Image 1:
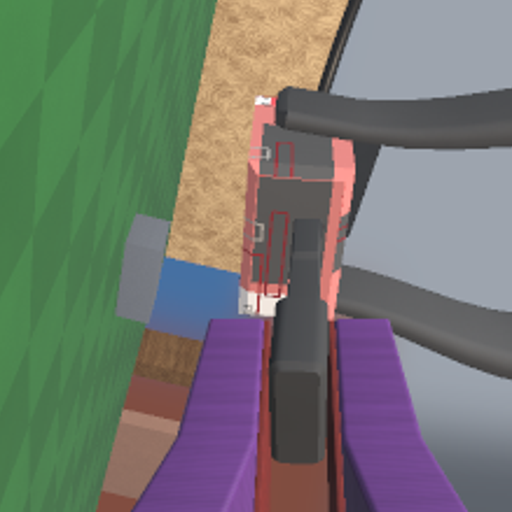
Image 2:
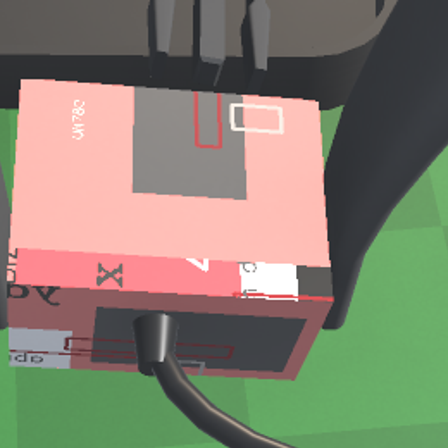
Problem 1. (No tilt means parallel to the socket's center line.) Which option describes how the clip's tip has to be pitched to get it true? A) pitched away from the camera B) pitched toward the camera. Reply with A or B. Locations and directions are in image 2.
A

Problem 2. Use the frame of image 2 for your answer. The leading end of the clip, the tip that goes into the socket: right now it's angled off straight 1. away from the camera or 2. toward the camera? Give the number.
2

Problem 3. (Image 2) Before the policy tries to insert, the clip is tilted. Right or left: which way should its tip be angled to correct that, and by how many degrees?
Right, 2 degrees

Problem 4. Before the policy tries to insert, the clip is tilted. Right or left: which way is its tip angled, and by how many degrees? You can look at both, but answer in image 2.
Left, 2 degrees

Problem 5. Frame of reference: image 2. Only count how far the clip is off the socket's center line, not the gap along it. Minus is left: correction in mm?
-7.1 mm

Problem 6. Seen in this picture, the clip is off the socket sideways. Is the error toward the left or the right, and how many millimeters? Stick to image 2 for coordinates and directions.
Toward the right, 7.1 mm

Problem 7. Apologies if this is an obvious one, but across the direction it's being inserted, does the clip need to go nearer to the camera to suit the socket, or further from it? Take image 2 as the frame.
nearer

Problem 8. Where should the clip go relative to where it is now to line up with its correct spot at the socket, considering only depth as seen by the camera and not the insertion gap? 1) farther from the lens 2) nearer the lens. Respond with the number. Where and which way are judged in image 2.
2

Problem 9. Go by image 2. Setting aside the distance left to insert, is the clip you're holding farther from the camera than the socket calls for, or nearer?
Farther
